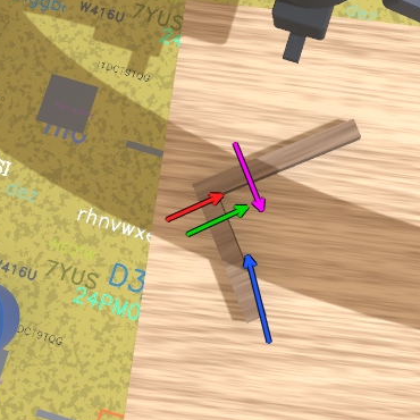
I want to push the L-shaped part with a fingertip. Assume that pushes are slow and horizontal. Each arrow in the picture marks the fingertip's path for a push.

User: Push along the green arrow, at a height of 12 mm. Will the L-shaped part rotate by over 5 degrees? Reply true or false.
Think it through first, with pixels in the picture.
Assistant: The push goes from (188, 234) to (246, 207).
In the picture, it goes mostly right.
The center of mass is at (258, 202).
The push's line passes through the center of mass.
Pushing right, through the center of mass, slides it with almost no turn.
Answer: false
